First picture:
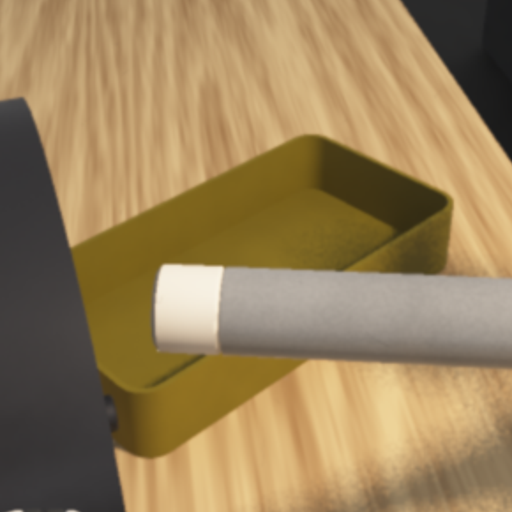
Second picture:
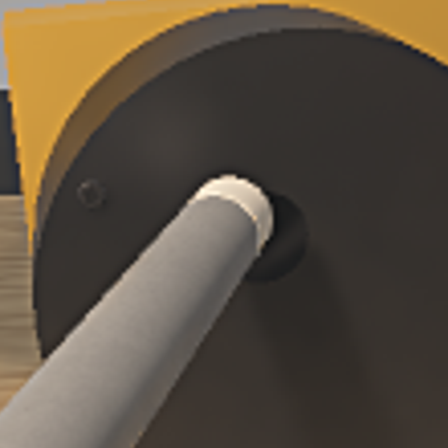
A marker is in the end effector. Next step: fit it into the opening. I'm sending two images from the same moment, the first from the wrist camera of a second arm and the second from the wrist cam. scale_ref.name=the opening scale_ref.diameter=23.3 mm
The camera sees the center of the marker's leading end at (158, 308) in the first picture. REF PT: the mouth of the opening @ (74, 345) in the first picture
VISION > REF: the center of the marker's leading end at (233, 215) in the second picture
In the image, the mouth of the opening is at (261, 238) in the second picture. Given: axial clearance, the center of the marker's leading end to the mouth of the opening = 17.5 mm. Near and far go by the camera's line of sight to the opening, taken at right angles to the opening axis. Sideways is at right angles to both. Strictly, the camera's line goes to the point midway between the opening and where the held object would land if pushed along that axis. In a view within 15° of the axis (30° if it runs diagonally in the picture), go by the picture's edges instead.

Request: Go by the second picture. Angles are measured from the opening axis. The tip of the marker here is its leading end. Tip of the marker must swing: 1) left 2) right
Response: 1
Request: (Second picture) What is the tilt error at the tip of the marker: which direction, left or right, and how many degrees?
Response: Right, 22°
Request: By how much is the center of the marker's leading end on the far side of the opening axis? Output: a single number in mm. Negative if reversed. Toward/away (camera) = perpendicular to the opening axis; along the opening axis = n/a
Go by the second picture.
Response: -15
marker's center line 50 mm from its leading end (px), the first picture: (401, 319)
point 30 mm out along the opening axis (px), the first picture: (205, 315)
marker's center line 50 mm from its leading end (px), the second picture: (165, 304)
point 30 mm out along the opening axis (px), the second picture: (288, 282)
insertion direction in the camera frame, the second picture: [-0.11, -0.30, 0.95]
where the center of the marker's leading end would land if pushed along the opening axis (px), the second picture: (220, 193)
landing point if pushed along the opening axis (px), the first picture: (75, 326)
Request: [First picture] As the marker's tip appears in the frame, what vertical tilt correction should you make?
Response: Tip tilted down
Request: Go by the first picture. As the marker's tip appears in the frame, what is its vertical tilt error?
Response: Tip tilted up
